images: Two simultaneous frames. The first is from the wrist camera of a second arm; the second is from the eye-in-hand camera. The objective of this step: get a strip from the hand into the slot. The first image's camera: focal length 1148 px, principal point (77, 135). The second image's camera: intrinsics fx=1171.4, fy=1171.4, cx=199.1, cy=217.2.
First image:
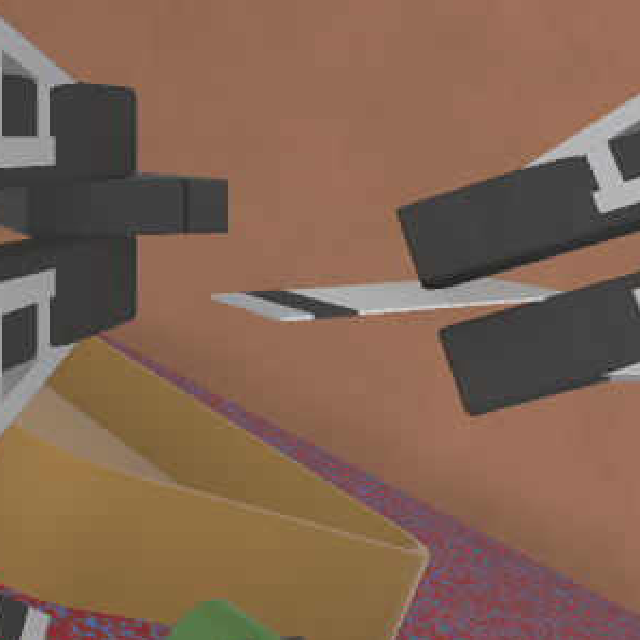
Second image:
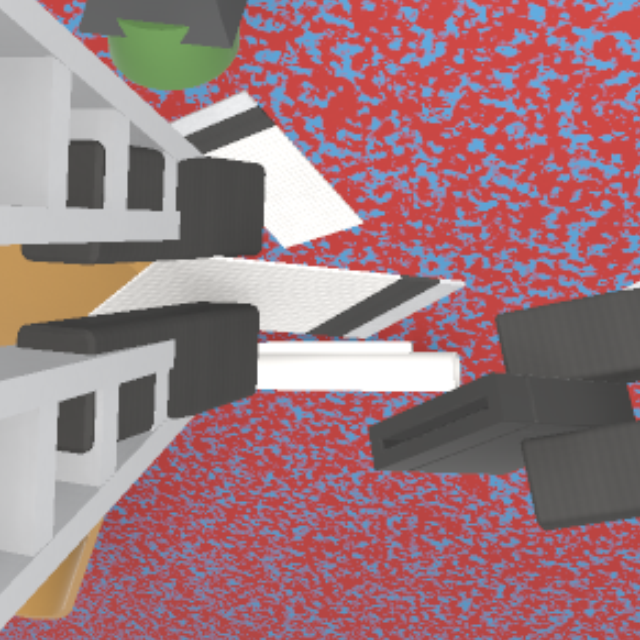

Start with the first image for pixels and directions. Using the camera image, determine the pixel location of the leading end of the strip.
(244, 307)
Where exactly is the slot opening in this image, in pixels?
(186, 200)
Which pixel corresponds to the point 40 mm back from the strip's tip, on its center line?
(519, 286)
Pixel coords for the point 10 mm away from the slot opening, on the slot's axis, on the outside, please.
(257, 199)
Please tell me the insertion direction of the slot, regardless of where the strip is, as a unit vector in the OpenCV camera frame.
[-0.96, 0.00, -0.28]
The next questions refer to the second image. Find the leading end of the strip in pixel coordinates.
(412, 311)
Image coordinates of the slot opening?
(431, 424)
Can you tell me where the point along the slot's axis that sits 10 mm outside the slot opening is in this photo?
(369, 420)
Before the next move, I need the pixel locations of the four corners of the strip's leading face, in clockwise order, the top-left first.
(365, 333), (462, 282), (463, 286), (366, 337)
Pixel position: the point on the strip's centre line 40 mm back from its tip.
(135, 287)
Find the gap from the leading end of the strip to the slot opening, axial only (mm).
5.3 mm
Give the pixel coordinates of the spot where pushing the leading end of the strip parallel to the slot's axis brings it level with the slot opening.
(443, 315)
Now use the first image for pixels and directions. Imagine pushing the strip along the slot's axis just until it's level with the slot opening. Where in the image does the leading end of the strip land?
(204, 308)
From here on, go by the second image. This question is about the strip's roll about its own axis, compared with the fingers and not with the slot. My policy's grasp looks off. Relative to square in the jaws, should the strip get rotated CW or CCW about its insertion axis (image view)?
CW
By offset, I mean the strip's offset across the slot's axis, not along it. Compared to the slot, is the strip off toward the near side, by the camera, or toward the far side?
Toward the near side, 1.1 mm.
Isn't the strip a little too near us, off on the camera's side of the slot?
Yes
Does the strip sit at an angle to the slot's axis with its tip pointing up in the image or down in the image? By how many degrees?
up, 1°
